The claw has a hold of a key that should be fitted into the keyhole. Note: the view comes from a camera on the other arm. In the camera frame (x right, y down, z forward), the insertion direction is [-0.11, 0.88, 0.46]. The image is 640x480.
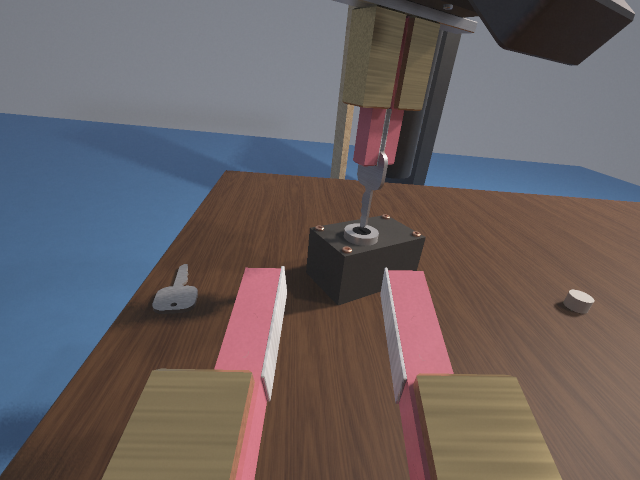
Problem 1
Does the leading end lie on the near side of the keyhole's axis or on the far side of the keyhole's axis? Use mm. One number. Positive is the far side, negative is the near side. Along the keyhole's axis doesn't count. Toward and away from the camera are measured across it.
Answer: 0
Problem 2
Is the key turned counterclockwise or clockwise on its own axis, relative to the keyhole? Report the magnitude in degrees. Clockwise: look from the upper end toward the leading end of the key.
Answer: Hard to tell from this view: somewhere between 29° clockwise and 14° counterclockwise. A closer look or another angle would help.
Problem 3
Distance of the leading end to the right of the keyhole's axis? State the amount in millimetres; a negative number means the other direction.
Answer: 0
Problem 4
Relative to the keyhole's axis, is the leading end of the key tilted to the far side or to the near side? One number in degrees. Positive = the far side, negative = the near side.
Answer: 0
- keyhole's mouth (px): (361, 230)
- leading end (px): (362, 226)
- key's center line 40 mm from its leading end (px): (370, 173)
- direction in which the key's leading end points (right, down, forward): [-0.10, 0.88, 0.46]
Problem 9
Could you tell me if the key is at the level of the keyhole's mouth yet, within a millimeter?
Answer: no
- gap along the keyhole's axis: 3 mm
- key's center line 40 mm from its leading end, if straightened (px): (371, 173)
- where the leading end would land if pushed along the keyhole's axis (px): (361, 230)
